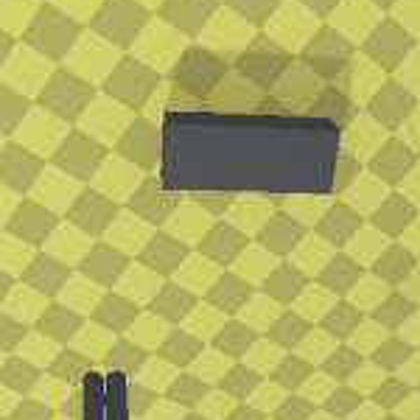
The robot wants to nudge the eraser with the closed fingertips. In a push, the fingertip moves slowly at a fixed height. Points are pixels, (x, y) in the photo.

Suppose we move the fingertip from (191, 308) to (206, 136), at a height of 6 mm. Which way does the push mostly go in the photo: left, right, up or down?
up

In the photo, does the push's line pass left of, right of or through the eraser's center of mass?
Left of it

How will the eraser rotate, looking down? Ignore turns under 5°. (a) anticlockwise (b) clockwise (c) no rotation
b
